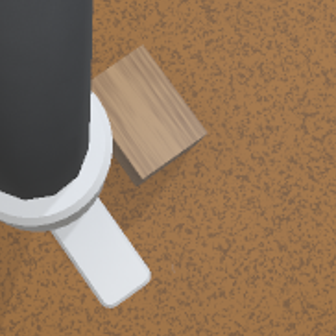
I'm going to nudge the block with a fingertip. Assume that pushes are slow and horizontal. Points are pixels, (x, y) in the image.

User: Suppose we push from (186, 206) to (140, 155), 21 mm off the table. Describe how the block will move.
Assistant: It slides, and turns clockwise by about 15° (seen from above).
